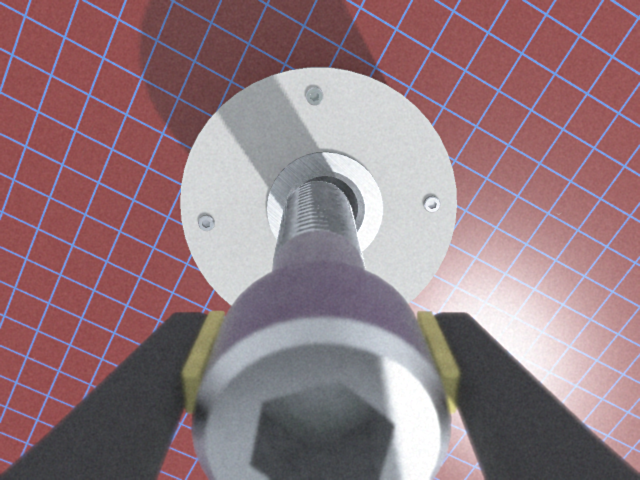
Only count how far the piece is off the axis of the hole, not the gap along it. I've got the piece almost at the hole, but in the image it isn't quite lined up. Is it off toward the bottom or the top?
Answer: top
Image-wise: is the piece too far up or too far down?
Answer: Too far up
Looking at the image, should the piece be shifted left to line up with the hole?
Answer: No
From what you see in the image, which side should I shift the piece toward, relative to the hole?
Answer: The right
